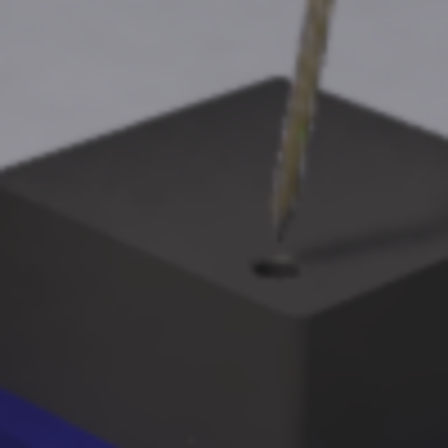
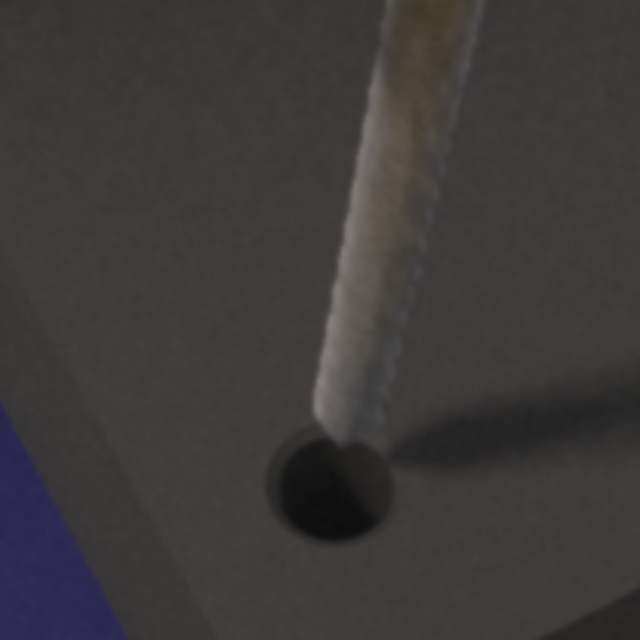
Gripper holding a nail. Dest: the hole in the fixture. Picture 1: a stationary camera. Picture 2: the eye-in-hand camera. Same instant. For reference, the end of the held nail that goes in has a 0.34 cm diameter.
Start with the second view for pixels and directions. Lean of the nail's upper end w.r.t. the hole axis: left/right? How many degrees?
Right, 5°
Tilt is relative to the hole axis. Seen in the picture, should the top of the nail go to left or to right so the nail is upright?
left
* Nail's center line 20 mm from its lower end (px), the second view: (377, 276)
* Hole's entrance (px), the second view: (336, 483)
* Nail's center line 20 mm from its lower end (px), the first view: (304, 92)
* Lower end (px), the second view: (341, 443)
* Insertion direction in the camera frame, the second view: [-0.01, 0.53, 0.85]
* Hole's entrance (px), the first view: (276, 266)
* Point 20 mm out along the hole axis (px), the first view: (282, 112)
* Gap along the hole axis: 3.2 mm
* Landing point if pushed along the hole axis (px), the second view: (342, 473)
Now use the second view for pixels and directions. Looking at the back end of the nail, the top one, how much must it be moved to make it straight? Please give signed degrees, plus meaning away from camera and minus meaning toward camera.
+7°
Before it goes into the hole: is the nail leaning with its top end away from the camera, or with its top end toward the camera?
toward
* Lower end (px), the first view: (278, 240)
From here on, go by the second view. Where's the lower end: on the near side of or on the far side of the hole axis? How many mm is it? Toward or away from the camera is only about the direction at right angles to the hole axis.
Far side, 0.6 mm
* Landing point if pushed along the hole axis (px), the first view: (277, 264)
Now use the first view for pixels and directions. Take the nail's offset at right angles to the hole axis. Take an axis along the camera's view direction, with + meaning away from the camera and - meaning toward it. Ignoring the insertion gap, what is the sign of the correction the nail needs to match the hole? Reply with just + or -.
-
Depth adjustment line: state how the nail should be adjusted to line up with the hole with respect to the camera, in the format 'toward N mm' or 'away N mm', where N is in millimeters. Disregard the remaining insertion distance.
toward 0.6 mm
